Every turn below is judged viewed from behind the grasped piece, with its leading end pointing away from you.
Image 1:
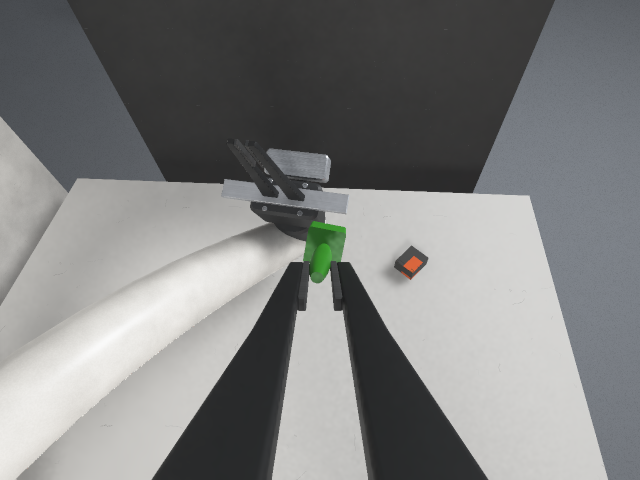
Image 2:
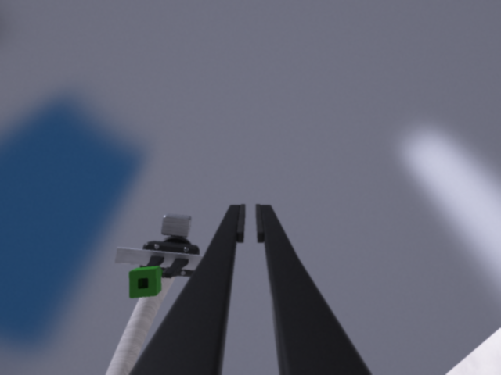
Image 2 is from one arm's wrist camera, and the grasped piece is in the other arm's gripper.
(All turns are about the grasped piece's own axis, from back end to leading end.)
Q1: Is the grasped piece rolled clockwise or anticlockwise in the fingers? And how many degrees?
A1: 10° clockwise
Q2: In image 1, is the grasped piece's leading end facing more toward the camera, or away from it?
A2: away
